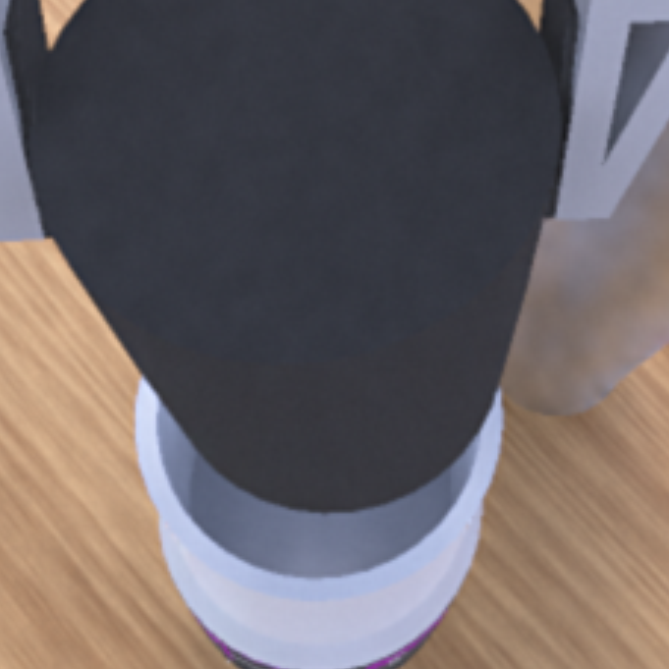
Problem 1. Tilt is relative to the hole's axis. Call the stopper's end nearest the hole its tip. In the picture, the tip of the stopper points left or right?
right

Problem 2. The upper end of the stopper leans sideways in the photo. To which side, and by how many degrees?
Left, 4°

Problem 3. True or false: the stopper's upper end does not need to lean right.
false

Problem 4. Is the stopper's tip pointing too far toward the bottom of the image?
Yes

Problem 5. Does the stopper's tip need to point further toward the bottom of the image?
No

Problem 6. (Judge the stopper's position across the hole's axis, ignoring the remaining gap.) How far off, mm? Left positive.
-1 mm
